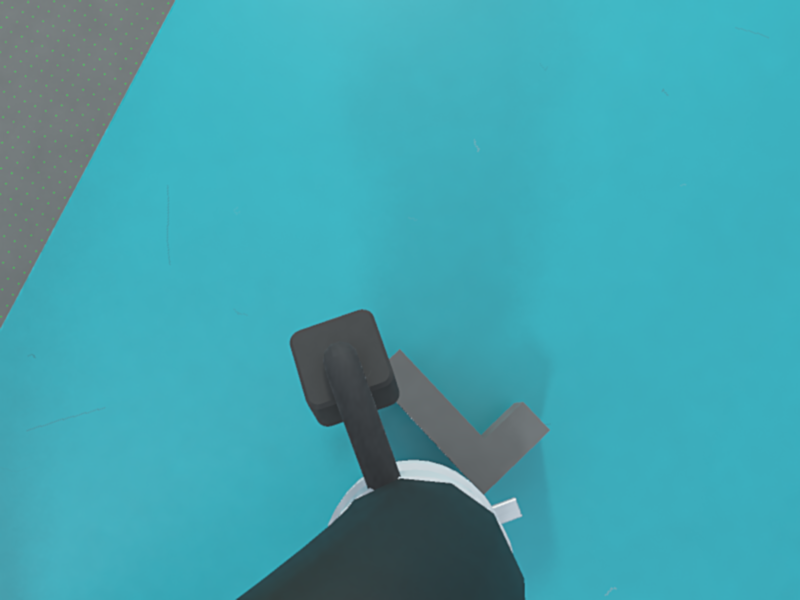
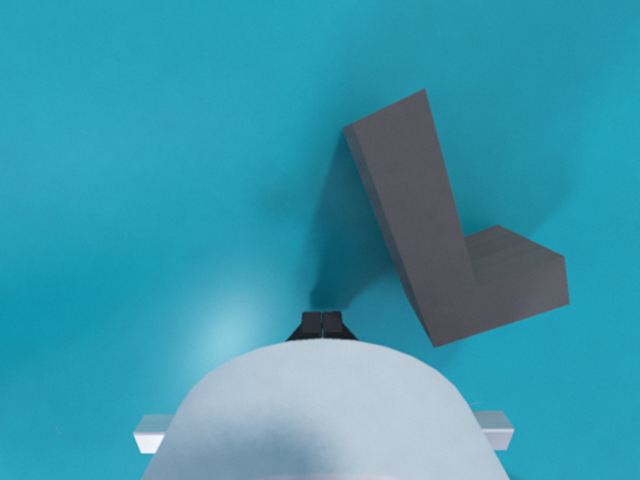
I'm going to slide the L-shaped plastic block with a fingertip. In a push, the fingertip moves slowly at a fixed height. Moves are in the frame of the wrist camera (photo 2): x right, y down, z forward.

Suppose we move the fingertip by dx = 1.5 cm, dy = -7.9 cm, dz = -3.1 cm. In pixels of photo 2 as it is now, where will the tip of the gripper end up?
(365, 123)

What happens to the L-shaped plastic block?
It slides, and turns clockwise by about 20° (seen from above).

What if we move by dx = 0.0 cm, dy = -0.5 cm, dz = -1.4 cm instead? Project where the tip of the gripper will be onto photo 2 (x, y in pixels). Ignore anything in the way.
(322, 318)
